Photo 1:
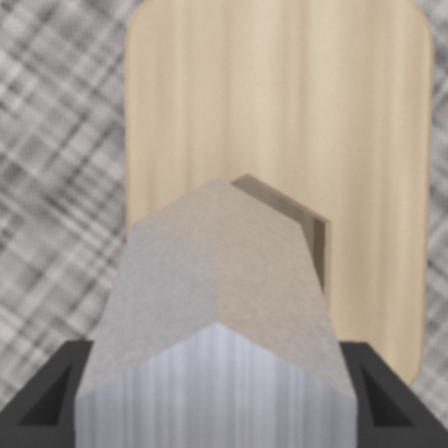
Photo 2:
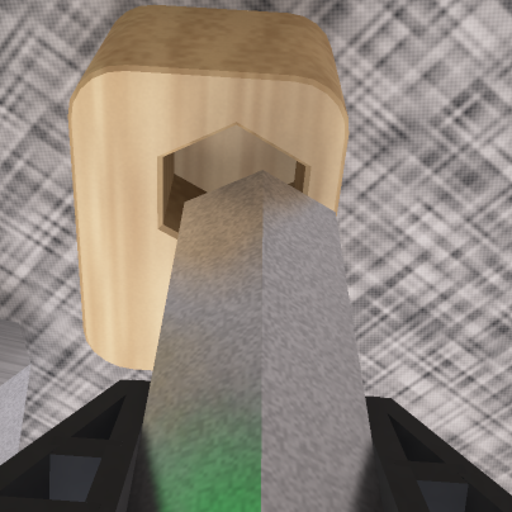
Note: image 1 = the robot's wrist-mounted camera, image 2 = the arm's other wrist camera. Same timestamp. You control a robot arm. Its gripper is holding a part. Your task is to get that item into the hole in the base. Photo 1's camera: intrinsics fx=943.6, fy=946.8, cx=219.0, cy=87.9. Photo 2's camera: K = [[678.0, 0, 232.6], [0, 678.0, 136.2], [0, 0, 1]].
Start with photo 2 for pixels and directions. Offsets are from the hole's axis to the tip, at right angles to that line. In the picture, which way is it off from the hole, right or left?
right
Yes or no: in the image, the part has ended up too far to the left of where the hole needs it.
No
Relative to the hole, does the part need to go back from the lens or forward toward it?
Forward toward the lens, 3.1 mm.
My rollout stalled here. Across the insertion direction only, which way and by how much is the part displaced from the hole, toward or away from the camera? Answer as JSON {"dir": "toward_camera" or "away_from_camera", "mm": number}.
{"dir": "away_from_camera", "mm": 3.1}
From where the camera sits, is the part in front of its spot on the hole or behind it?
behind
